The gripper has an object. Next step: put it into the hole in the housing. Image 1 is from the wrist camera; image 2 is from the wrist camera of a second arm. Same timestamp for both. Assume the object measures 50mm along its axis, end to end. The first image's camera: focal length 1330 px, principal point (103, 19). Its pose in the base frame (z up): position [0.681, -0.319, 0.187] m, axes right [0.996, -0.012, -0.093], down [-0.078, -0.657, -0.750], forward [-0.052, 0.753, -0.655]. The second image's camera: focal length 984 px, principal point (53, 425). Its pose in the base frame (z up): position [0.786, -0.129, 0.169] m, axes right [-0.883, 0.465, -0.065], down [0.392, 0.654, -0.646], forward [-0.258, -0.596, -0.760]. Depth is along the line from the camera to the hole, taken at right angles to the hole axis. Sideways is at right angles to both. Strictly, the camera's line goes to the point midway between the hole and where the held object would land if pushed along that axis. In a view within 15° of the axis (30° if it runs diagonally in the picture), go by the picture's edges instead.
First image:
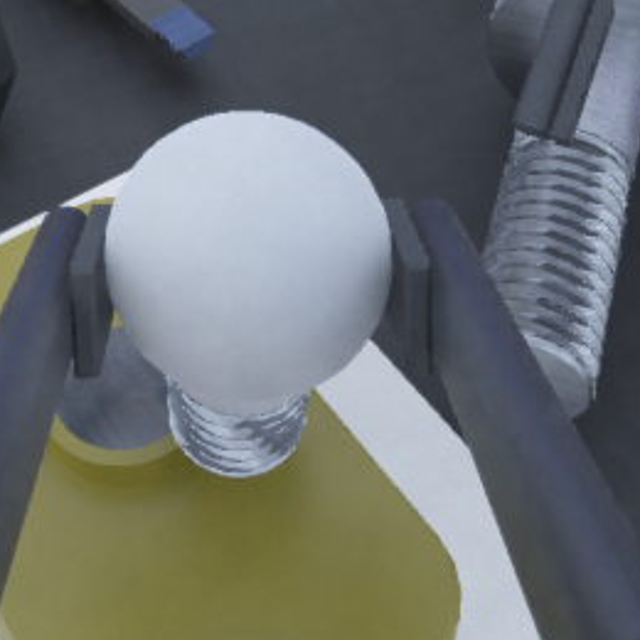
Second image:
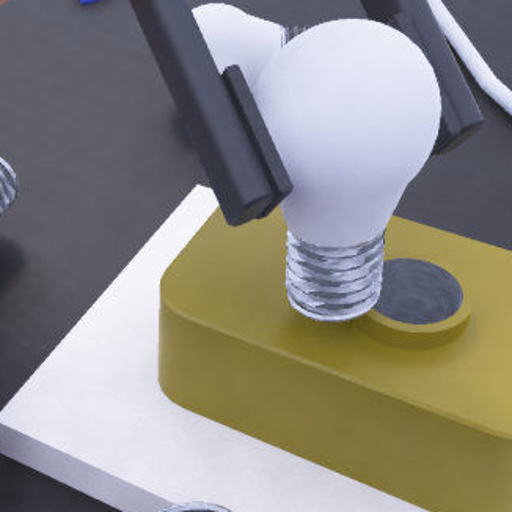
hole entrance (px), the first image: (122, 385)
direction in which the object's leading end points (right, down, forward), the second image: [0.16, 0.69, 0.71]
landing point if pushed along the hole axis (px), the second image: (331, 298)
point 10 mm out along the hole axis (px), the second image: (423, 247)

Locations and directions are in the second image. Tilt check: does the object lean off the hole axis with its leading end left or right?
right
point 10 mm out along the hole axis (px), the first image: (115, 338)
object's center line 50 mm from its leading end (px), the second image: (346, 30)
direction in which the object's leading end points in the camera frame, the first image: [0.04, 0.68, 0.73]
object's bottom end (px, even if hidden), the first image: (235, 415)
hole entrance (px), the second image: (411, 290)
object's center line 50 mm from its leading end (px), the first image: (252, 170)
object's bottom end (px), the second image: (332, 294)

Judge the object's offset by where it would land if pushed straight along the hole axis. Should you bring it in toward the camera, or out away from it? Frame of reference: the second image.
Out away from it

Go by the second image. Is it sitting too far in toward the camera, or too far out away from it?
Too far in toward the camera

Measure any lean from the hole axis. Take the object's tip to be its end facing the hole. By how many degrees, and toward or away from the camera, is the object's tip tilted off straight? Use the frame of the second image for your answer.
2 degrees, toward the camera.
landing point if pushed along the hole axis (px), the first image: (236, 419)

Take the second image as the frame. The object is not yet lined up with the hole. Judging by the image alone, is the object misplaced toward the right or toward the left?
Toward the left
